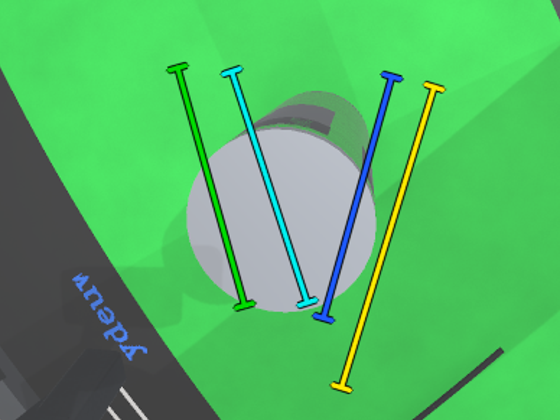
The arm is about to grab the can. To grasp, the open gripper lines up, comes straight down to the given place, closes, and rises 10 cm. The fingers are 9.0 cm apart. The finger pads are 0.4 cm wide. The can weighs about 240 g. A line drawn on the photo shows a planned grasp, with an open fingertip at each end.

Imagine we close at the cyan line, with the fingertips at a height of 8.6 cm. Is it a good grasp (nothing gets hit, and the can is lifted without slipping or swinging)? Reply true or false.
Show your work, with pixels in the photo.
Open fingertips: [231, 71] and [307, 302]
Way in: clear.
The fingers overlap it by 4.8 cm from their tips.
Width at the pads: 5.0 cm
Once gripped, the pads press on it about 15° from head-on.
Weight: about 240 g
Center of mass: [303, 172], 1.1 cm horizontally from the middle of where it's gripped
The pads can hold that.
Answer: true
